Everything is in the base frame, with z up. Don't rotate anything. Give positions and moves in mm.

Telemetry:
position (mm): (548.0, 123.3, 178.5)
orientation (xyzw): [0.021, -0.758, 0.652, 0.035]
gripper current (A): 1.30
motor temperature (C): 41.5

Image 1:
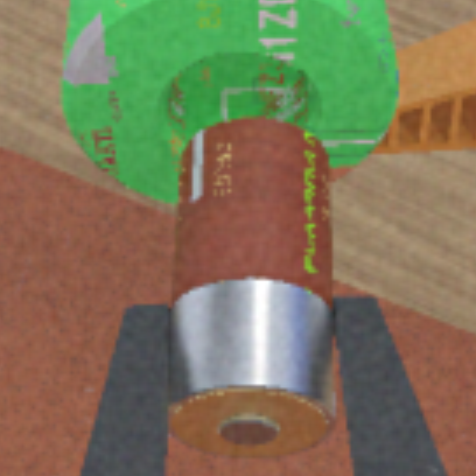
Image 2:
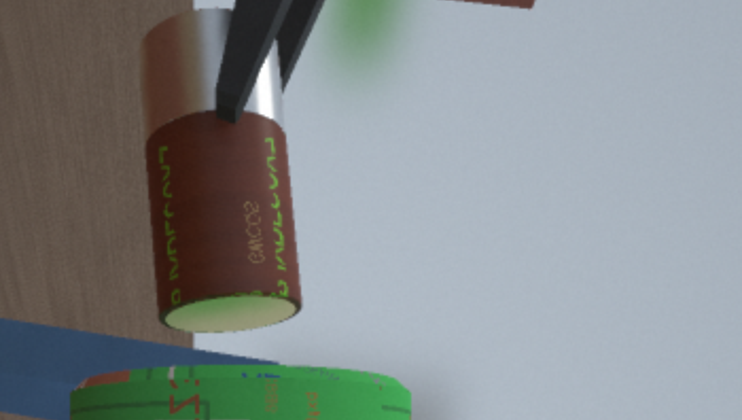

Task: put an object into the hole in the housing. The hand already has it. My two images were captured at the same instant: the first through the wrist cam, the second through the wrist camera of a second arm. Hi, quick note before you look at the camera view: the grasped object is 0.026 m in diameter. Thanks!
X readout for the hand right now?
548.0 mm
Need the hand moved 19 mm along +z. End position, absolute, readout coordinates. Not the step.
(548.0, 123.3, 197.5)
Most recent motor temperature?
41.5 C
